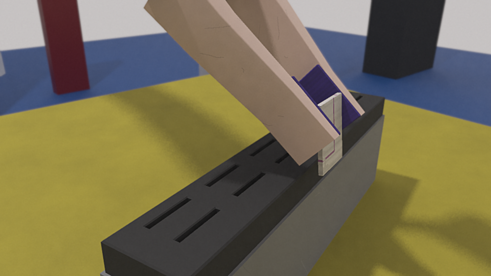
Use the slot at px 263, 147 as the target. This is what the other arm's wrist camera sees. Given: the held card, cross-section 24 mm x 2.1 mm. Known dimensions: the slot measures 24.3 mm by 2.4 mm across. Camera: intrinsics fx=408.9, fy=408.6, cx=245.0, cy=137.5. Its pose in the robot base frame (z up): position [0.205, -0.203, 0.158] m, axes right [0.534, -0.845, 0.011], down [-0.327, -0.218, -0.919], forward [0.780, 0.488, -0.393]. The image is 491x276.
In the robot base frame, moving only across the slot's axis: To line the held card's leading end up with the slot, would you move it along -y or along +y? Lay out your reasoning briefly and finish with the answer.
Move right ≈ -33.7 mm, along [0.41, -0.91, 0.00]
Move farther from the camera ≈ 23.2 mm, along [0.91, 0.41, 0.00]
y: -33.7 × -0.91 + 23.2 × 0.41 = 40.2 mm
Answer: +y
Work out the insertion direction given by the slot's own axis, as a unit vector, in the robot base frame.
[0.00, 0.00, -1.00]
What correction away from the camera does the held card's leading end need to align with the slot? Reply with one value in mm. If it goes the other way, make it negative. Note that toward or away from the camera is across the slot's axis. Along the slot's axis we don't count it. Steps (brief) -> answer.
Bottom at (330, 166), slot at (263, 147)
Gap along the axis ≈ 3.2 mm
Pushed straight in, it lands at (330, 172)
Its miss has a component of 20.3 px closer to the camera
Scale that way ≈ 0.88 px/mm
Offset = 20.3 / 0.88 = 23.1 mm
Answer: 23.1
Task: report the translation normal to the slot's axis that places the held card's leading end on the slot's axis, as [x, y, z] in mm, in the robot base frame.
[7.2, 40.3, 0.0]
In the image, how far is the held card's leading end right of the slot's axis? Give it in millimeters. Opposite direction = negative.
33.7
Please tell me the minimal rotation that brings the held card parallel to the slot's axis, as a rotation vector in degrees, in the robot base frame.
[7, -1, 0]
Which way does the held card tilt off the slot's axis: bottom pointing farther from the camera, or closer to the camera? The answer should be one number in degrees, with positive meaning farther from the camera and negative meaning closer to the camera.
-4
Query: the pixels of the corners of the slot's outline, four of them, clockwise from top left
(249, 154), (272, 139), (276, 140), (253, 155)
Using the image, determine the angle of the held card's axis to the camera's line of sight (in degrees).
67
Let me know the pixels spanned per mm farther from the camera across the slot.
0.8
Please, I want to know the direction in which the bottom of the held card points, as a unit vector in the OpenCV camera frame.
[0.08, 0.95, 0.31]
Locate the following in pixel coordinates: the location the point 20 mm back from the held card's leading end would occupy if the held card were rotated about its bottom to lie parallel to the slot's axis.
(335, 125)
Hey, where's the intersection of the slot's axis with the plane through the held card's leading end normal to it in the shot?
(263, 141)
